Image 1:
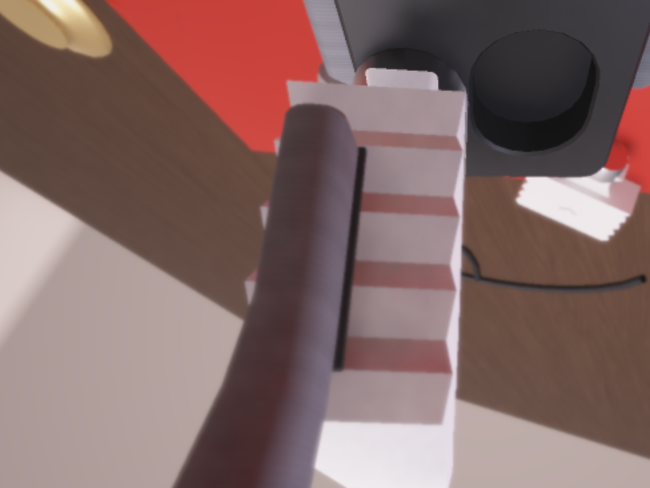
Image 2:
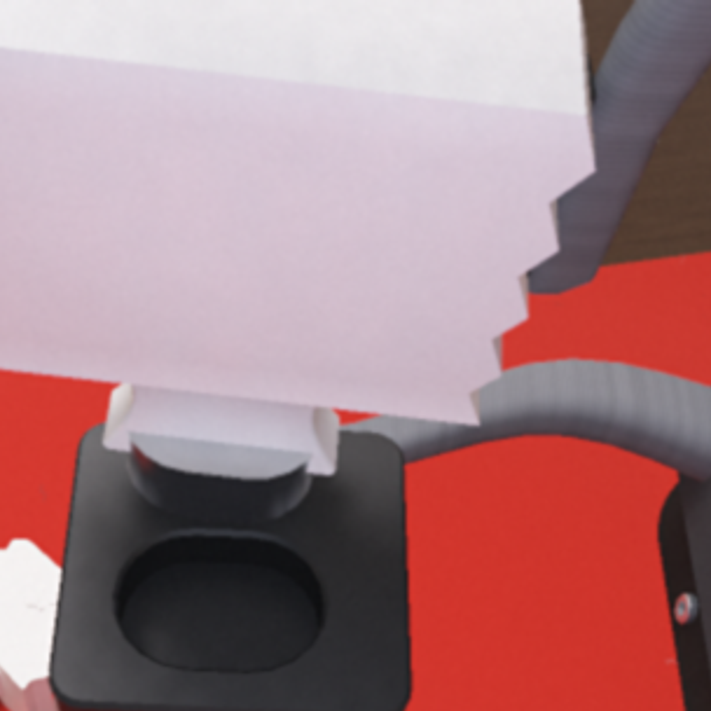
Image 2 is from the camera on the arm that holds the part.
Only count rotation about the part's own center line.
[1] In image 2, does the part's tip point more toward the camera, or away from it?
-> away
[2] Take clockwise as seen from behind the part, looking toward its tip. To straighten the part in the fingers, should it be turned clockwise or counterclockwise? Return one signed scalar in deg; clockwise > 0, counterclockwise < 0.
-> -4
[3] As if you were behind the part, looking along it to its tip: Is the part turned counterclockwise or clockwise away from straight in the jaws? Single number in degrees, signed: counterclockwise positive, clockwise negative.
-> -4
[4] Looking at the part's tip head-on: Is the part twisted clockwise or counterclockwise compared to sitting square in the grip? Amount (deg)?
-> counterclockwise, 4 deg
